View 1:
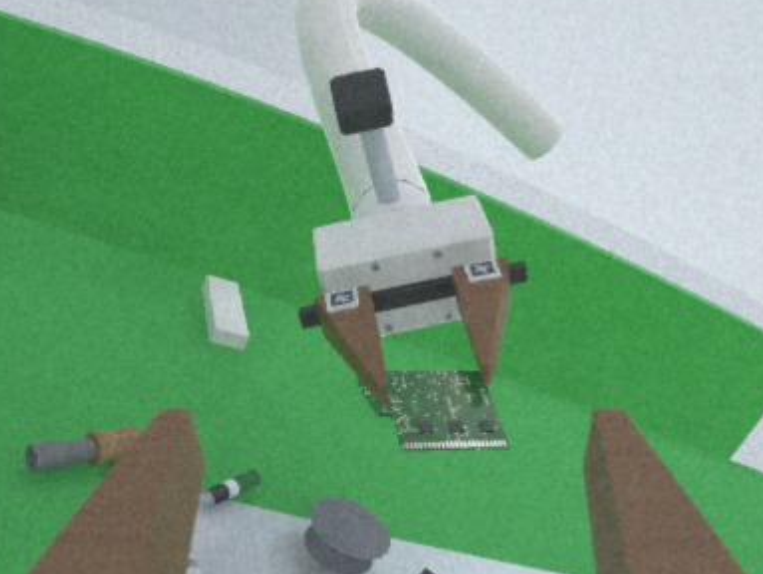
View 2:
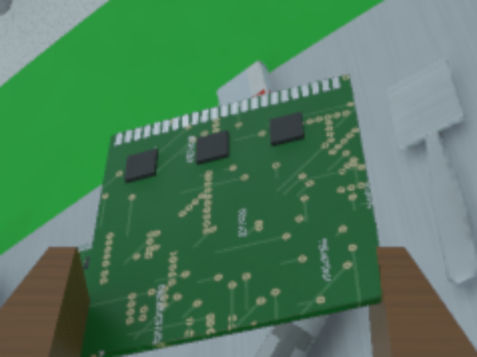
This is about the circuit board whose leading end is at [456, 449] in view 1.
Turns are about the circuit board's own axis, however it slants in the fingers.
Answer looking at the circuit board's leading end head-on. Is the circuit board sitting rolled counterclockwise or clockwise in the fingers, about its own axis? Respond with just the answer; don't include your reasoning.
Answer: Clockwise
